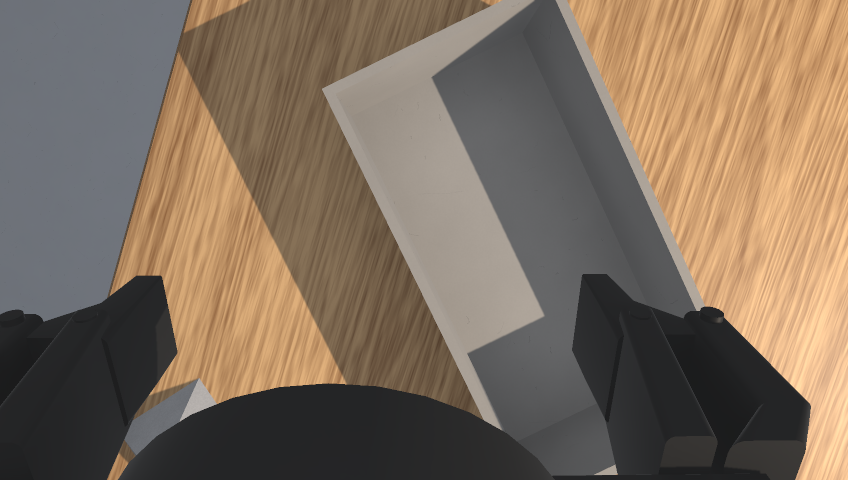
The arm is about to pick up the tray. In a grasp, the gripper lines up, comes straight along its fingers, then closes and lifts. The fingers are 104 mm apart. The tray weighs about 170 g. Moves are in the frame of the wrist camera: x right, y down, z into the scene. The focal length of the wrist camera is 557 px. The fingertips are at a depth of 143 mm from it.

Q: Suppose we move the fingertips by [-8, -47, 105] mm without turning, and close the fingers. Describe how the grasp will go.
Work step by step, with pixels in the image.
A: Open fingertips: [261, 177] and [495, 177]
Their height above the table: 31 mm
Way in: clear.
The fingers overlap it by 34 mm from their tips.
Width at the pads: 21 mm
Once gripped, the pads press on it head-on.
Weight: about 170 g
Center of mass: [524, 246]
The pads can hold that.
Answer: It's held firmly, and lifts cleanly.

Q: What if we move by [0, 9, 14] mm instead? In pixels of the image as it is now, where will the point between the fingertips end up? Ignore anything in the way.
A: [379, 341]

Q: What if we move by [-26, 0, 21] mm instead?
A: [291, 305]

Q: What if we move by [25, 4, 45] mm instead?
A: [459, 308]

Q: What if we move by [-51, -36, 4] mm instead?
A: [180, 177]

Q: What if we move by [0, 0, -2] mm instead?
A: [373, 316]

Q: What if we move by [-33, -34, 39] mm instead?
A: [284, 194]

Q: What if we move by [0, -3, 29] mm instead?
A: [383, 292]

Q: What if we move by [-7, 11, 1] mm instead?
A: [346, 358]
